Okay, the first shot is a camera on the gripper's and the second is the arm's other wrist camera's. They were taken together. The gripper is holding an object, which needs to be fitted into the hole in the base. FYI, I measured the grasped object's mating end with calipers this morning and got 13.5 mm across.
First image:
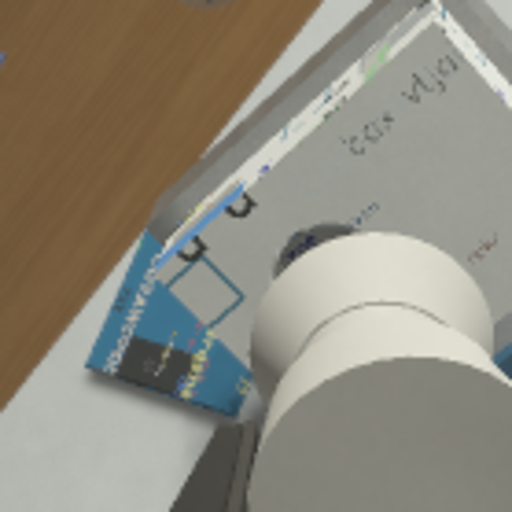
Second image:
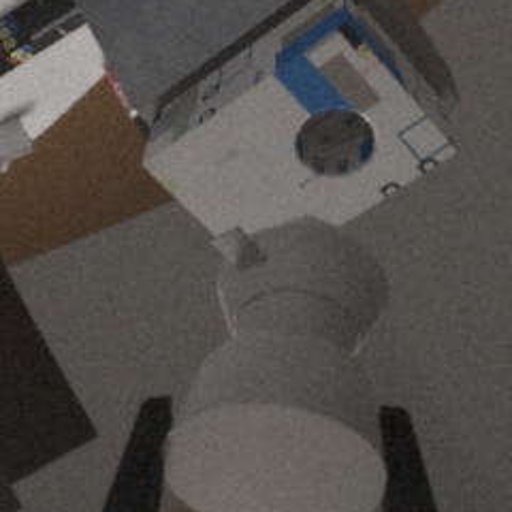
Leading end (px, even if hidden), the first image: [364, 316]
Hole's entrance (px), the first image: [330, 281]
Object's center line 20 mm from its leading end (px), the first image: [381, 387]
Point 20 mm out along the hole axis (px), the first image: [323, 339]
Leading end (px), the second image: [308, 249]
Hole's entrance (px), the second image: [336, 143]
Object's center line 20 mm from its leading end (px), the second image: [295, 335]
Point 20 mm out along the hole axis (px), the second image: [340, 210]
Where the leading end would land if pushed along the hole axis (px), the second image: [307, 163]
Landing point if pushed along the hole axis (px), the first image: [368, 246]

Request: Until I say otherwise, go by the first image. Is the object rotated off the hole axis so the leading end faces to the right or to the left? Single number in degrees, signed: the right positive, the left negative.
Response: -6

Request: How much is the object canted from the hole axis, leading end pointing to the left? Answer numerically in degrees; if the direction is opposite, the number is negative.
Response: +6

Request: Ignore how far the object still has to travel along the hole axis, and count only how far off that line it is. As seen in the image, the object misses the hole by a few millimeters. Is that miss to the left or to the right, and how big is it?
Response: To the right, 4.4 mm

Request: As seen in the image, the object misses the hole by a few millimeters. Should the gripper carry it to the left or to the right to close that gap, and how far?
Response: To the left, 4.4 mm

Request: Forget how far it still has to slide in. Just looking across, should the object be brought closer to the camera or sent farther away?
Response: farther away

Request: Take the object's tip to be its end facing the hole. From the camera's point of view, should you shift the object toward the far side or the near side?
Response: The far side

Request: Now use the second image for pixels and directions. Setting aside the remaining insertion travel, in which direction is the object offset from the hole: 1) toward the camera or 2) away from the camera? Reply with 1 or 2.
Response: 2
